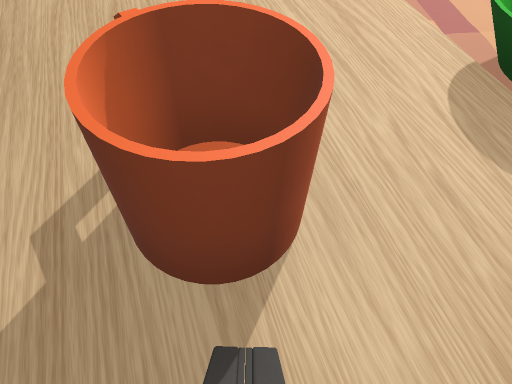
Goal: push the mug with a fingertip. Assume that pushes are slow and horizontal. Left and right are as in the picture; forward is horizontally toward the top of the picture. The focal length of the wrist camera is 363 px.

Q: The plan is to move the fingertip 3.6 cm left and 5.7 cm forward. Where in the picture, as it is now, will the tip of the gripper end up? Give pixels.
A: (167, 221)

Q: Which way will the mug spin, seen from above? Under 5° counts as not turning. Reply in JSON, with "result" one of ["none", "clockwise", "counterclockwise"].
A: {"result": "clockwise"}

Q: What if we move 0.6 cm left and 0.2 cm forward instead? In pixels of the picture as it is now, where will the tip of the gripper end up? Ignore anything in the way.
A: (228, 353)
